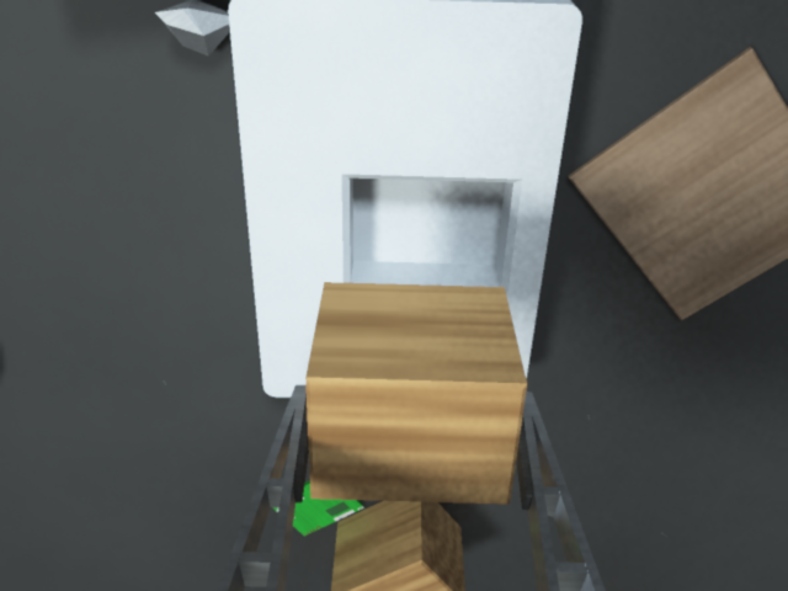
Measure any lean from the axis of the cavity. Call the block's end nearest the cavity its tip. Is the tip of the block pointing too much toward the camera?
No
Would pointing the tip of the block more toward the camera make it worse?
No
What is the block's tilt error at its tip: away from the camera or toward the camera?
The tip is off by 2.7° away from the camera.
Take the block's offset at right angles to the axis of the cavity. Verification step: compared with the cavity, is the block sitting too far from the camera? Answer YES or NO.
YES
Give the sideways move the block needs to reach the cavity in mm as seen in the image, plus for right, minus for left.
+5.1 mm
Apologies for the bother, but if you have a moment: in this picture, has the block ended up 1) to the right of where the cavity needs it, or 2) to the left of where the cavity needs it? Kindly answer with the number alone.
2
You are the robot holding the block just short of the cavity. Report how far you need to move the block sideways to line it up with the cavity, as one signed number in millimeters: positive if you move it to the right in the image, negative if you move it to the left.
+5.1 mm
